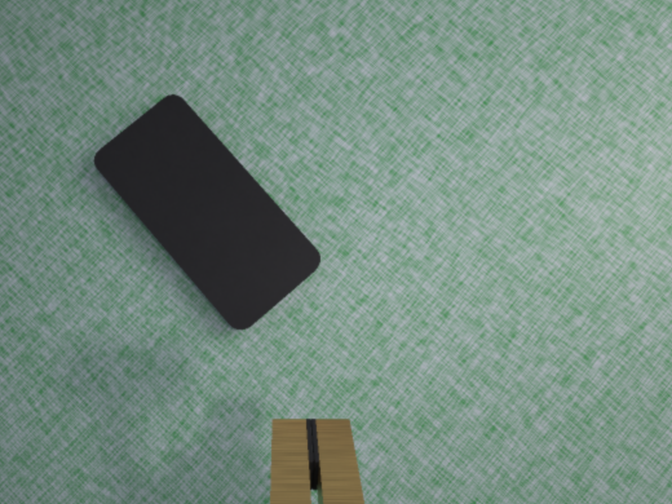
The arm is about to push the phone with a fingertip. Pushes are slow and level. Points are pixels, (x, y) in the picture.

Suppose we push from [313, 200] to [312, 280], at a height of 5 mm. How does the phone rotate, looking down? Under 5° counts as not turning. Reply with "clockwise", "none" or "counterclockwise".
clockwise
